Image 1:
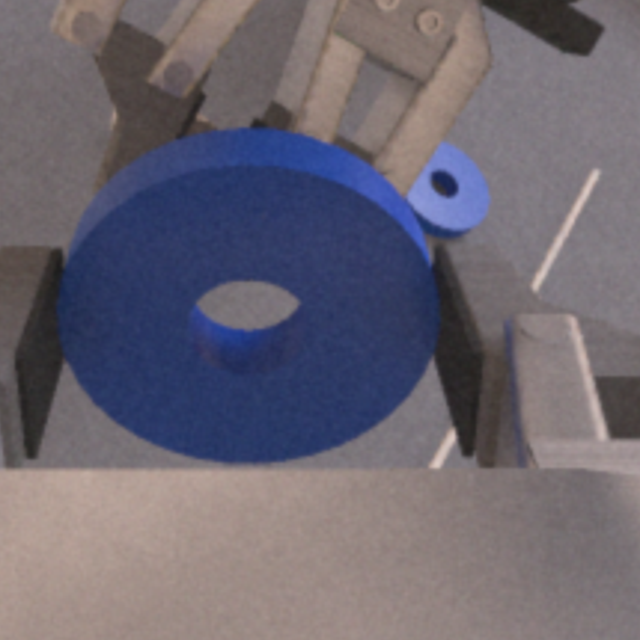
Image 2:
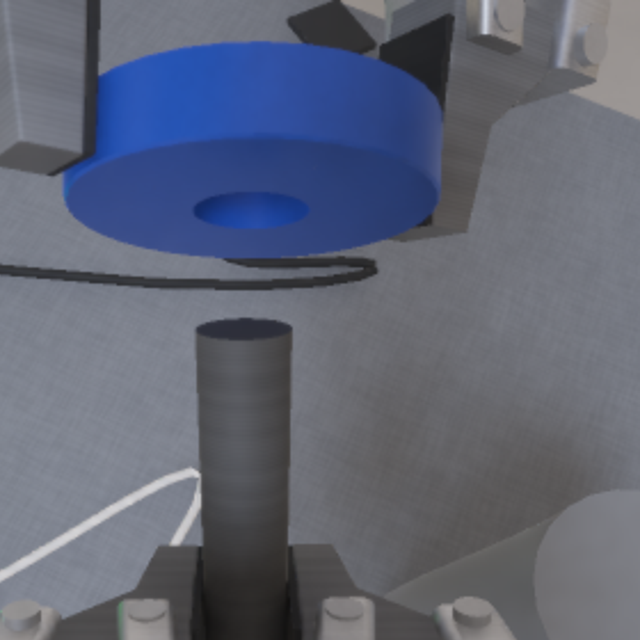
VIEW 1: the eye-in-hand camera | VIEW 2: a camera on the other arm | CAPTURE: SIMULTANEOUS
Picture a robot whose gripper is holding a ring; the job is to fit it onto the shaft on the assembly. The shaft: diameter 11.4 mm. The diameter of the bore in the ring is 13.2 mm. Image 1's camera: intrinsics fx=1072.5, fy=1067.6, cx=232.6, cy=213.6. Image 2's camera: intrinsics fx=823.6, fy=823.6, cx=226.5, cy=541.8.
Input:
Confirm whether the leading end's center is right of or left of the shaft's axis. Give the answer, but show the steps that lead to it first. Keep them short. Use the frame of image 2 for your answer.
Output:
Leading end at [250, 211], shaft at [243, 328]
Gap along the axis ≈ 12.4 mm
Pushed straight on, it lands at [251, 322]
Its miss has a component of 7.7 px right
Scale that way ≈ 8.46 px/mm
Offset = 7.7 / 8.46 = 0.9 mm
=> right

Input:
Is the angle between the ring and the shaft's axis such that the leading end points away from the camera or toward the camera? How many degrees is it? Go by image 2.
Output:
toward, 23 degrees

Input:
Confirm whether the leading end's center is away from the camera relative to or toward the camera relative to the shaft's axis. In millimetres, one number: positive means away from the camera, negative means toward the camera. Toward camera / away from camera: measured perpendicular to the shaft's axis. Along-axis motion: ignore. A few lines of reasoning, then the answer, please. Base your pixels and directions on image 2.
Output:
Image 2: leading end at [250, 211], shaft at [243, 328]
Image 1: leading end at [247, 285], shaft at [244, 238]
Let g be the gap along the axis, d the offset away from image 2's camera, and s the offset to the right in image 2
s ≈ 0.9 mm
In image 2 it looks 12.8 mm out along the axis: 0.98 g + 0.22 d = 12.8
In image 1 it looks -3.1 mm across the axis (right is positive): -0.92 d - 0.39 s = -3.1
Solving: g = 12.4 mm, d = 3.0 mm
=> 3.0
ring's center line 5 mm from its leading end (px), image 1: [248, 312]
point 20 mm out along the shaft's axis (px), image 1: [282, 284]
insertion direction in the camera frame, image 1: [-0.20, -0.23, 0.95]
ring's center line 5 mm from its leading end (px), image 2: [251, 165]
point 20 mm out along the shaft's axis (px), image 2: [242, 137]
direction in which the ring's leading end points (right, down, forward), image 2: [0.00, 1.00, 0.08]
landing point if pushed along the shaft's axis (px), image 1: [227, 256]

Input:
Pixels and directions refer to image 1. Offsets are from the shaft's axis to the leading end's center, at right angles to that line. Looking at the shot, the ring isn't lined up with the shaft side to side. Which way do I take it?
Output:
Right

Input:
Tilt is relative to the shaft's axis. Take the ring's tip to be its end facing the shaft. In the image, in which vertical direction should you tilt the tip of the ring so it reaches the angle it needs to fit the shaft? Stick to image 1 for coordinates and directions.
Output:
Down

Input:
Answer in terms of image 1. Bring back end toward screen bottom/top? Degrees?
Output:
Toward screen top, 19°
